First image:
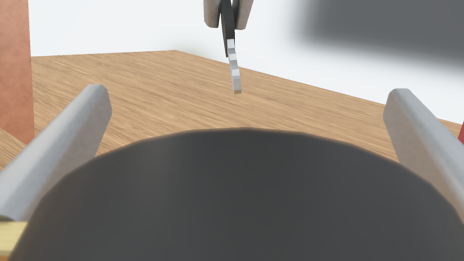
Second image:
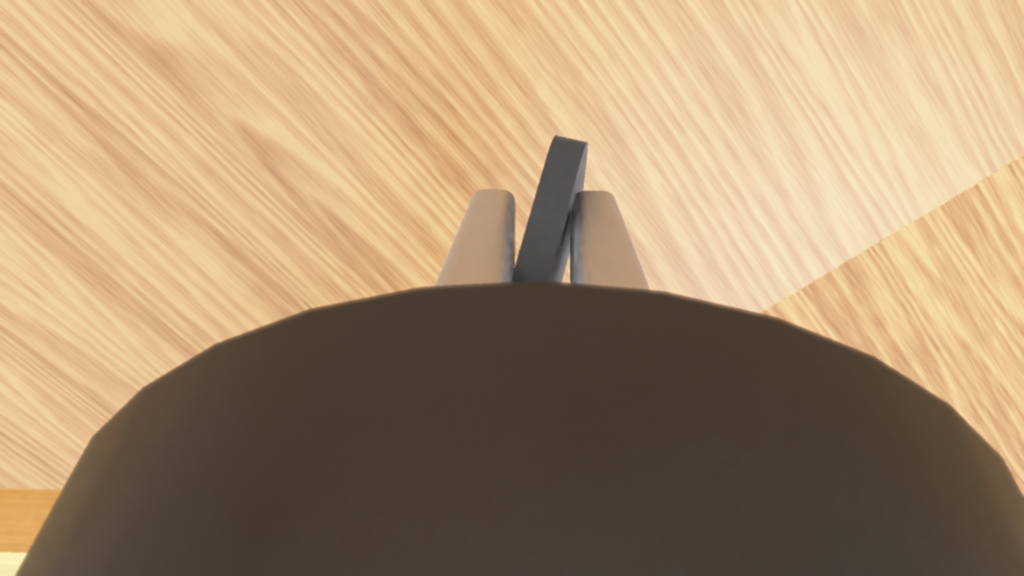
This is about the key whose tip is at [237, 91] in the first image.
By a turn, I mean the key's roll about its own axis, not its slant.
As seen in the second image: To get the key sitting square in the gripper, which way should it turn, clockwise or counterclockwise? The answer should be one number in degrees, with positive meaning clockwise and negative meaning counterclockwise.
-14
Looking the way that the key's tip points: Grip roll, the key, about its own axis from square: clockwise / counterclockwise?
Clockwise
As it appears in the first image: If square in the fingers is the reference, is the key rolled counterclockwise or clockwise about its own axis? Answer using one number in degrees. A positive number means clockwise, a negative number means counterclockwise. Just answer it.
-14
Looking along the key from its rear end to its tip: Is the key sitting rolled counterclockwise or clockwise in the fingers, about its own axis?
Clockwise
